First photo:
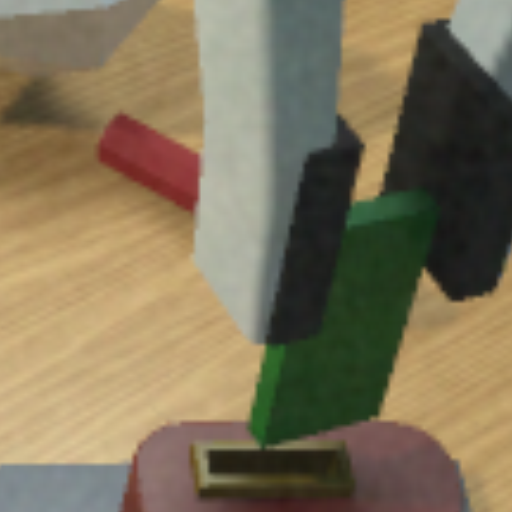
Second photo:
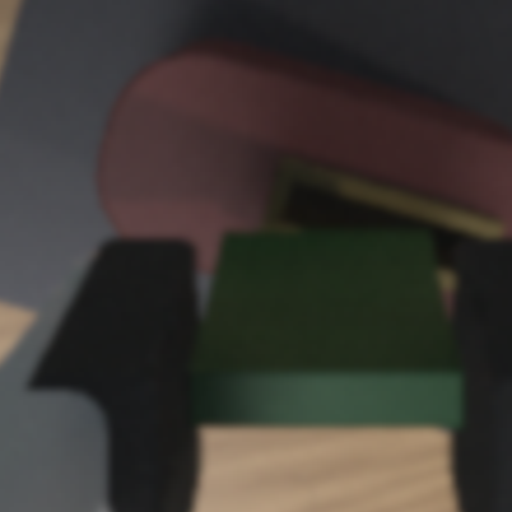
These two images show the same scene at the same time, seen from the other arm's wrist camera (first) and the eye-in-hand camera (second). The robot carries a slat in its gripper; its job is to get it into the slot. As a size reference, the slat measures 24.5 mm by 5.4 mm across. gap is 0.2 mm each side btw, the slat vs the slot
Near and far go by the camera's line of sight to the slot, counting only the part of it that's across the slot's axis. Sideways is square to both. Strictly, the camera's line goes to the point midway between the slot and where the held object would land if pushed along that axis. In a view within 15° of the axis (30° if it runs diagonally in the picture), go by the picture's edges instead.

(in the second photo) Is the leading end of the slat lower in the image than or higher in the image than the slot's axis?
lower
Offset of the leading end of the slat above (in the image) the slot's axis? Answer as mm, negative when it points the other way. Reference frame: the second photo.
-1.5
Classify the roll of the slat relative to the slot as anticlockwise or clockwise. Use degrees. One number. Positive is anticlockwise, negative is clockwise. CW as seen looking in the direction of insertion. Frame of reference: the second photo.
+16.7
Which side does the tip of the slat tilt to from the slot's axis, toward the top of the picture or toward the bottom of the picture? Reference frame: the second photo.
up
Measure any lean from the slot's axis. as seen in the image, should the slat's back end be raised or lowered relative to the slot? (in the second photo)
it should be raised.
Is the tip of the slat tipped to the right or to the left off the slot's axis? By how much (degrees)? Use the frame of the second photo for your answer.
right, 0.4°
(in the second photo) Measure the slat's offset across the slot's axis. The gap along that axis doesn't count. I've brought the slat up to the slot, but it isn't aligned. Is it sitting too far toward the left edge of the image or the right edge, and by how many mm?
The left edge, 7.0 mm
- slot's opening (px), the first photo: (274, 462)
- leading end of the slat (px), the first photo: (313, 423)
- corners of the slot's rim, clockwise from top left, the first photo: (205, 449), (337, 448), (343, 475), (210, 476)
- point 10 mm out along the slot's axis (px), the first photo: (286, 429)
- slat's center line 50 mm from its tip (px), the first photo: (368, 210)
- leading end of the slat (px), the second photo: (325, 250)
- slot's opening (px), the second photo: (381, 229)
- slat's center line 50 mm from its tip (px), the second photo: (325, 400)
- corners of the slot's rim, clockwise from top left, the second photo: (292, 178), (484, 235), (470, 279), (279, 223)
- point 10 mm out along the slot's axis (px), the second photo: (385, 242)
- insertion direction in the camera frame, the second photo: [-0.01, -0.10, 1.00]
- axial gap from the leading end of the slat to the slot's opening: 7.0 mm
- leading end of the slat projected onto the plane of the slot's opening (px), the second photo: (325, 241)
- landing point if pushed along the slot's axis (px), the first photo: (304, 446)
